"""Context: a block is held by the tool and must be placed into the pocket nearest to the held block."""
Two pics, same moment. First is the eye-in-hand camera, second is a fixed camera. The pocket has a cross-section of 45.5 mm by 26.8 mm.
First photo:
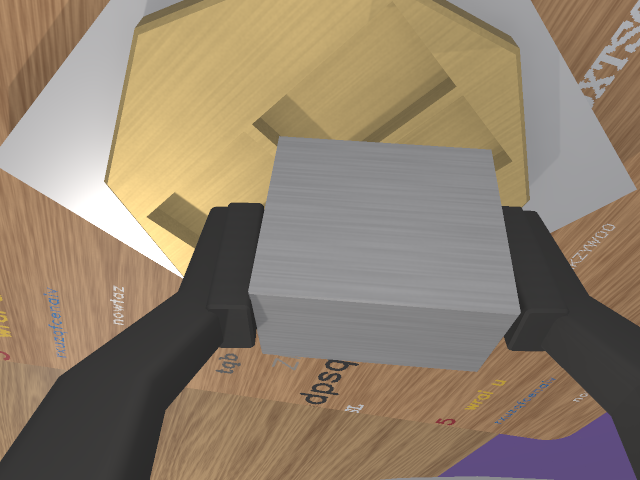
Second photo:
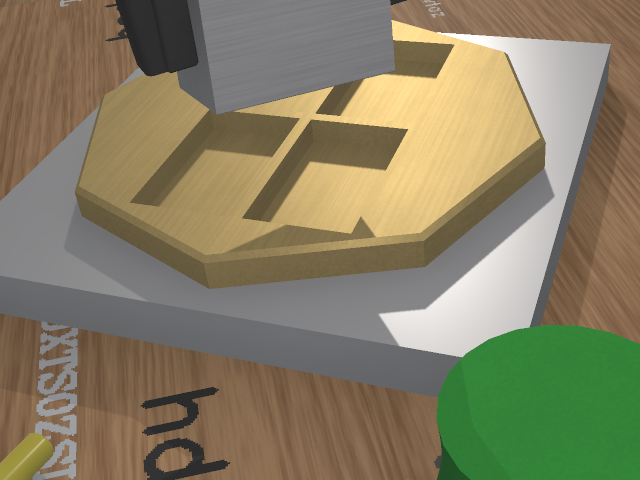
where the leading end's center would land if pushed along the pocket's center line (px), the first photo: [370, 127]
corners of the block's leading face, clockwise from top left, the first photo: [279, 135], [491, 148], [461, 224], [285, 211]
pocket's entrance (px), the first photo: [351, 106]
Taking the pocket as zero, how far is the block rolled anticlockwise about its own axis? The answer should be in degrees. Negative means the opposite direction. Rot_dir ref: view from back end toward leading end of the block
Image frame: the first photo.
-42.9
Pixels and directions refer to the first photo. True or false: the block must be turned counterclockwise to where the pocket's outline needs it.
True
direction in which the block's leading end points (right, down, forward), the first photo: [0.09, -0.80, 0.59]
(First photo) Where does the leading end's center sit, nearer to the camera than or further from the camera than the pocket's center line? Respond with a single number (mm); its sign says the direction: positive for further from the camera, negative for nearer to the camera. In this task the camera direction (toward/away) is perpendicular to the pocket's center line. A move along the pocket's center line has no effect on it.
7.1
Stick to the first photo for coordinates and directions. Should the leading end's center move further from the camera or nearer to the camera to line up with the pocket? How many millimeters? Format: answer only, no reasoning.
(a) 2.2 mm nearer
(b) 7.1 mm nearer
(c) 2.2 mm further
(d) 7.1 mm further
b
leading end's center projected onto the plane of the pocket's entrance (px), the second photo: [297, 167]
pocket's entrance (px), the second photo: [329, 171]
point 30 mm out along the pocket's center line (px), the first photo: [357, 176]
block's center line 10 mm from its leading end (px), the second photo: [281, 37]
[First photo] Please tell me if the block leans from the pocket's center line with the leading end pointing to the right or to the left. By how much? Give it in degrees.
6.1° right
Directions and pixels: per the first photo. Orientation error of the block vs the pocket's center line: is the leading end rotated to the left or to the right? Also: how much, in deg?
6.1° right
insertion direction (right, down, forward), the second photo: [0.10, 0.80, 0.60]
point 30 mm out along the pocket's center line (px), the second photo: [316, 60]
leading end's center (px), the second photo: [286, 80]
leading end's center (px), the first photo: [377, 183]
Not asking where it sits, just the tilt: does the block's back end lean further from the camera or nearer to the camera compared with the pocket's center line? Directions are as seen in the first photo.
further
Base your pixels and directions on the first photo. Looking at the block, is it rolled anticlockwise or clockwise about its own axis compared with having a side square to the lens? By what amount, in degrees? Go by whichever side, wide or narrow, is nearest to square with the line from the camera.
5.1° clockwise
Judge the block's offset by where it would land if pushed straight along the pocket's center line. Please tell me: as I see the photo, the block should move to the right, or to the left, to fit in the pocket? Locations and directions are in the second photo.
To the right
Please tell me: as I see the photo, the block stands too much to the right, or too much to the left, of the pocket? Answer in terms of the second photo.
Too much to the left
